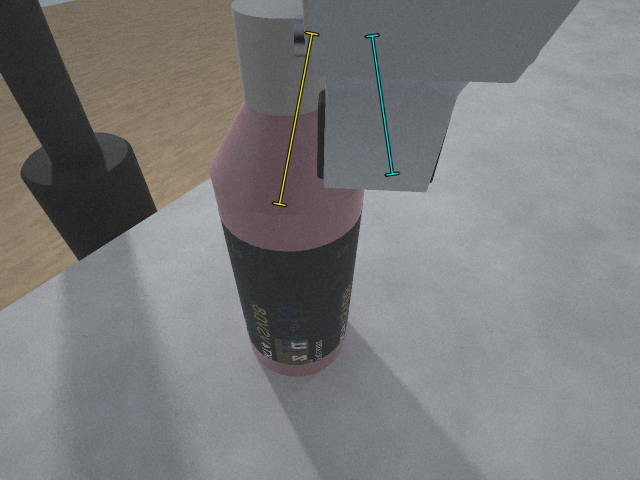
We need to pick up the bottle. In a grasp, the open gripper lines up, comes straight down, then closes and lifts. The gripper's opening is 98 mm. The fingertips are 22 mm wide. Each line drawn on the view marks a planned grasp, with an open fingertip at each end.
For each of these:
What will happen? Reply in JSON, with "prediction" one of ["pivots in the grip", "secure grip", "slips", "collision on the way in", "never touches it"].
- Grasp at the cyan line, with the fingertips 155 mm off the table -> {"prediction": "never touches it"}
